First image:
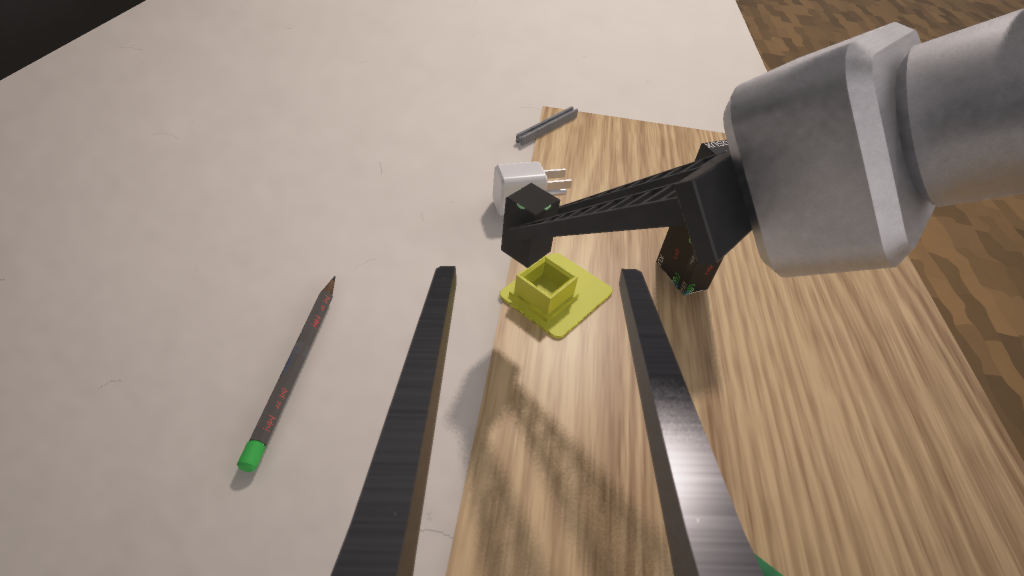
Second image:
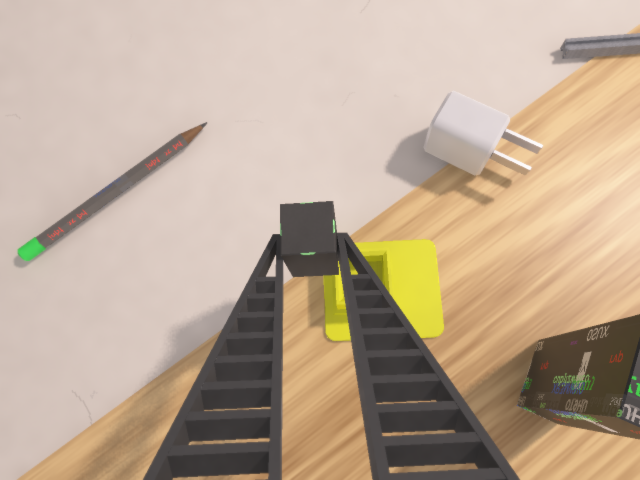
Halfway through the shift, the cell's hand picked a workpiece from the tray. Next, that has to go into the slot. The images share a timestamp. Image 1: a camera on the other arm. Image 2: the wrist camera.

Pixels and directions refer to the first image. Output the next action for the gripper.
Move the workpiece 13.6 mm right and 13.9 mm to the far side. Then slide it straight in.
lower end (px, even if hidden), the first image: (525, 251)
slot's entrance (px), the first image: (547, 275)
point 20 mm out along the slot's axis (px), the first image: (552, 249)
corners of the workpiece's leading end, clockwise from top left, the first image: (501, 250), (524, 235), (549, 252), (527, 268)
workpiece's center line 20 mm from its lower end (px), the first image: (530, 220)
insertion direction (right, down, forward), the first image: [-0.09, 0.69, 0.72]
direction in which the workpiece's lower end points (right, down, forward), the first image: [-0.09, 0.69, 0.72]
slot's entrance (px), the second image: (363, 275)
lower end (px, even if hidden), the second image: (315, 254)
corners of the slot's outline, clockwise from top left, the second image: (340, 256), (383, 254), (386, 295), (342, 297)
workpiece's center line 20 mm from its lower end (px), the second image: (310, 239)
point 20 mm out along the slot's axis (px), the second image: (363, 264)
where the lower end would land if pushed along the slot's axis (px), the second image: (320, 270)
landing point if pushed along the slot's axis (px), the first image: (520, 289)

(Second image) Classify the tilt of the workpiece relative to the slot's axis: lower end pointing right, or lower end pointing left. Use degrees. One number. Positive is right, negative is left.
0

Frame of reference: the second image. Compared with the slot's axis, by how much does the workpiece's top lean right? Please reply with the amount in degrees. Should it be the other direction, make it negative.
0

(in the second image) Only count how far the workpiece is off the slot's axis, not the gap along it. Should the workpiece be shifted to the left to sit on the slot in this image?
No

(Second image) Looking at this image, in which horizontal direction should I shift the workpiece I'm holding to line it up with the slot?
To the right.

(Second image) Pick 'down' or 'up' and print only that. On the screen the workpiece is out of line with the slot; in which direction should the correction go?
down

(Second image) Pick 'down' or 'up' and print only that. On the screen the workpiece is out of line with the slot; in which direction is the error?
up
